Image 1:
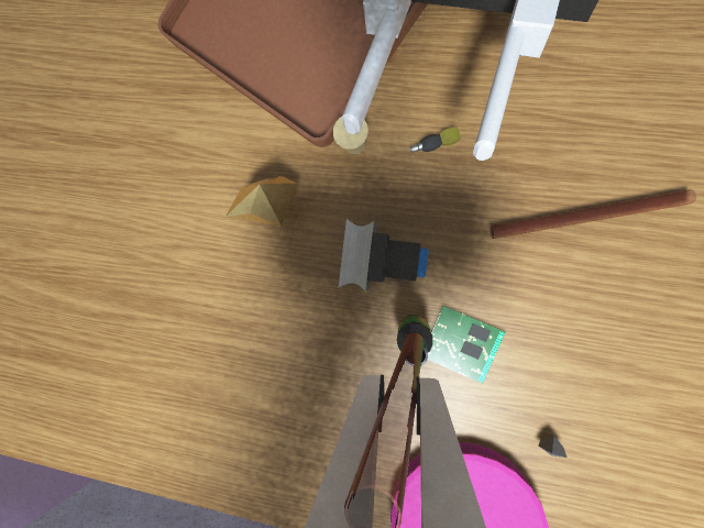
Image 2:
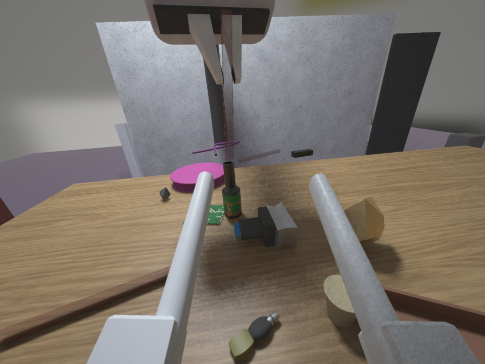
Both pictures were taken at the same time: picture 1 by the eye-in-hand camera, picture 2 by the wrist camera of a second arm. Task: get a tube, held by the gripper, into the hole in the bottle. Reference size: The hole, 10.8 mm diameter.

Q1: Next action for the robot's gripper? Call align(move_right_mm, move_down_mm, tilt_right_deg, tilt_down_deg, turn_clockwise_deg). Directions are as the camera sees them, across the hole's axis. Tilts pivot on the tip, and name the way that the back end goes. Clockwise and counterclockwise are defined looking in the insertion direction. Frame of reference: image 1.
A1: align(0.7, 9.1, 4, 0, 0)
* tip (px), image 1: [414, 341]
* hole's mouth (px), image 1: [415, 355]
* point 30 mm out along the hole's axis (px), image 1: [416, 372]
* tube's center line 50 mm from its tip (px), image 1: [407, 370]
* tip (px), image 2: [229, 159]
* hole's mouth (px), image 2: [228, 162]
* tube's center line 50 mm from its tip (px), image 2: [228, 111]
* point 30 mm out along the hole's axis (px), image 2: [225, 137]
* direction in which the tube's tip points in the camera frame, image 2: [0.00, 0.91, 0.40]
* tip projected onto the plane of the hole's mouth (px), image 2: [230, 165]
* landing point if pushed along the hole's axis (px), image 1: [414, 338]
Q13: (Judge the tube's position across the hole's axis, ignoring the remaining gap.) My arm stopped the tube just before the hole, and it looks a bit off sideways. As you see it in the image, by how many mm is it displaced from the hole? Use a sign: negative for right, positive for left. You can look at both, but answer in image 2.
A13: -2.2 mm
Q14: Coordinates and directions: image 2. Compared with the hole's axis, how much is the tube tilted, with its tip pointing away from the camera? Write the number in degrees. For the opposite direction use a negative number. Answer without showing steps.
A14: -1
